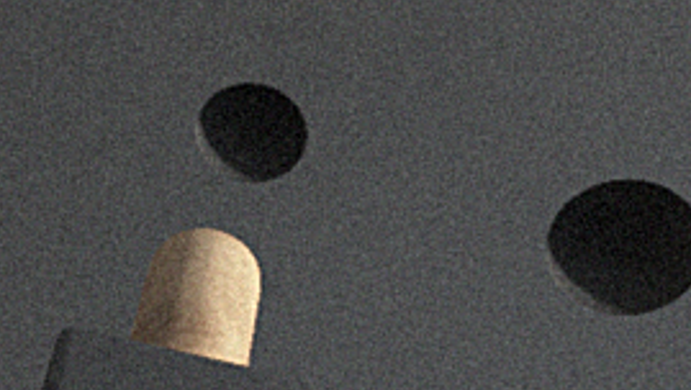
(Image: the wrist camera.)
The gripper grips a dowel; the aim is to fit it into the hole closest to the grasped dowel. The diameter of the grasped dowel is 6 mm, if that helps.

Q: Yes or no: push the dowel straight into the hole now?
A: No. Tilt the dowel's rear end 5° further from the camera, pivoting on its tip. Shift the dowel 1 mm to the right and 1 mm further from the camera. Then slide it straight in.
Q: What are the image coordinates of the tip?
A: (203, 279)
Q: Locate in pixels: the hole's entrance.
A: (251, 133)
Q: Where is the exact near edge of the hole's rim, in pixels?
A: (262, 83)
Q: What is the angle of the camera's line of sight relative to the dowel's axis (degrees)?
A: 26
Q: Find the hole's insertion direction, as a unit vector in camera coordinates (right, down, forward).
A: [0.15, -0.46, 0.88]
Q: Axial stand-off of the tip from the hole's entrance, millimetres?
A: 20 mm
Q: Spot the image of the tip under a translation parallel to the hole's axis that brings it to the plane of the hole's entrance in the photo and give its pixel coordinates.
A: (241, 113)
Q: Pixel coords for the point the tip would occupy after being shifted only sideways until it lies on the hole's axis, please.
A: (215, 301)
